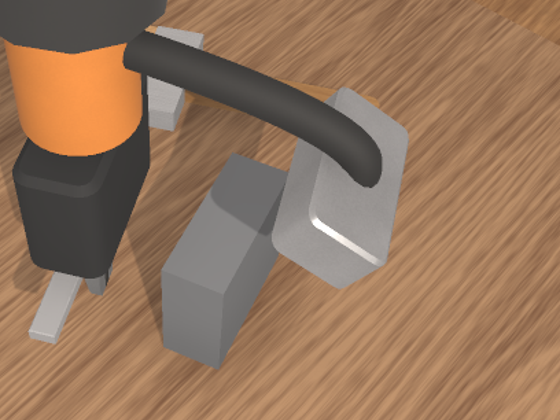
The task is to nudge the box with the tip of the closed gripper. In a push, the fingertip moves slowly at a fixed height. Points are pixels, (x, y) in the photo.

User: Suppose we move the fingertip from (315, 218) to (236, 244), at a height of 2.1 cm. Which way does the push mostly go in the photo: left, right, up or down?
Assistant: left

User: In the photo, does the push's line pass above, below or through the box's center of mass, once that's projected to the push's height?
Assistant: Above it

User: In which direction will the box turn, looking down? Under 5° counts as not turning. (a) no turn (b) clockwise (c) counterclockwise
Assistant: c
